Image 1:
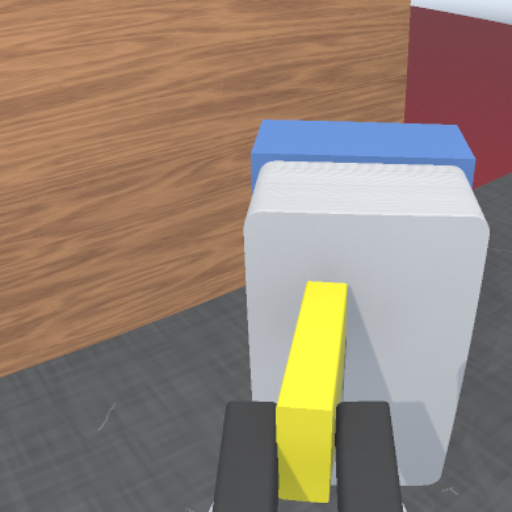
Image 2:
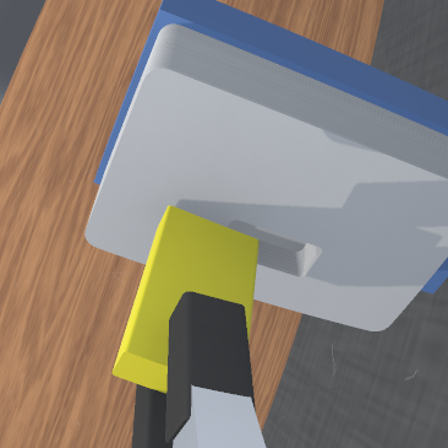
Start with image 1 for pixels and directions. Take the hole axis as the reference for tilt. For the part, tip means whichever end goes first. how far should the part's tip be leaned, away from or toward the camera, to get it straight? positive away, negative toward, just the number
-4.4°
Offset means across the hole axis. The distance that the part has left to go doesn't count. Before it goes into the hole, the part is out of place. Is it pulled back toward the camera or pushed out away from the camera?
Pulled back
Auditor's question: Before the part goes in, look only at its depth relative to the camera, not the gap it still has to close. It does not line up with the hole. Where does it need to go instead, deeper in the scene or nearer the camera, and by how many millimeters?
Deeper in the scene, 18.7 mm
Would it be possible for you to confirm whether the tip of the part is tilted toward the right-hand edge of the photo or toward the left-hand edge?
It is tilted toward the right-hand edge.
